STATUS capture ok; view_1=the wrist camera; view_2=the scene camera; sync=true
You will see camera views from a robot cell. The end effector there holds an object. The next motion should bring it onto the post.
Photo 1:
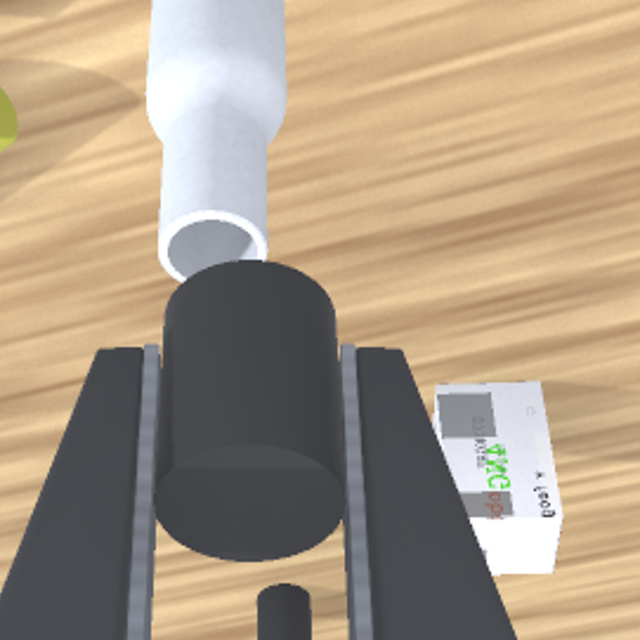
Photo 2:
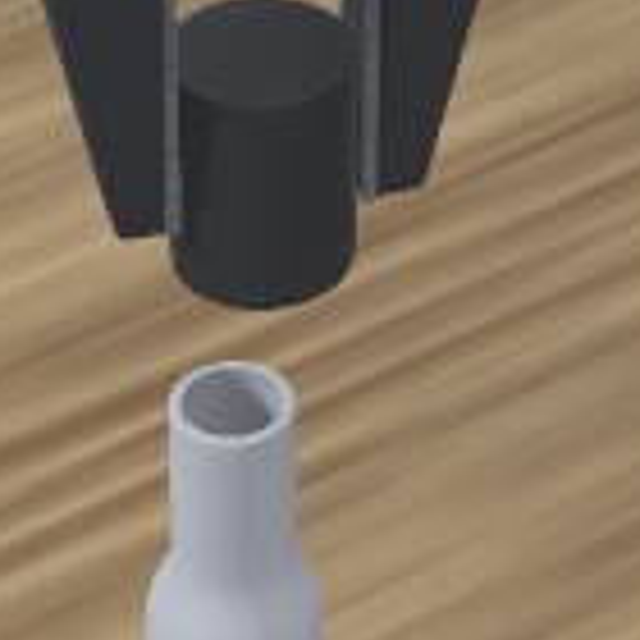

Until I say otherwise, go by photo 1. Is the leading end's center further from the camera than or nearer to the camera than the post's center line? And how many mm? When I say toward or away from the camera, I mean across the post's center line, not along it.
nearer, 3.5 mm
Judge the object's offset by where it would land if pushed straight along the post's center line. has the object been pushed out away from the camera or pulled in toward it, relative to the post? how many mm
pulled in toward the camera, 3.5 mm
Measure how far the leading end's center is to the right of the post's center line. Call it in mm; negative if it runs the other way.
3.5
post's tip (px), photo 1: [212, 252]
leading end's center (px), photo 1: [250, 319]
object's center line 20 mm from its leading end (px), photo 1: [249, 502]
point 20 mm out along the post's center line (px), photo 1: [208, 416]
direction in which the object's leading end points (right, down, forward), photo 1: [0.00, -0.73, 0.68]
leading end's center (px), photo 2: [263, 254]
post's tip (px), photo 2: [232, 401]
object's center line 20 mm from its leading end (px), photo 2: [260, 54]
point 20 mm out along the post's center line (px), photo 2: [230, 210]
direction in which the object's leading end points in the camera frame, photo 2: [-0.04, 0.86, 0.51]
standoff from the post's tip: 12.0 mm
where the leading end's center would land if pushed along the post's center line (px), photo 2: [263, 366]
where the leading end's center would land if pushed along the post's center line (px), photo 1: [250, 225]
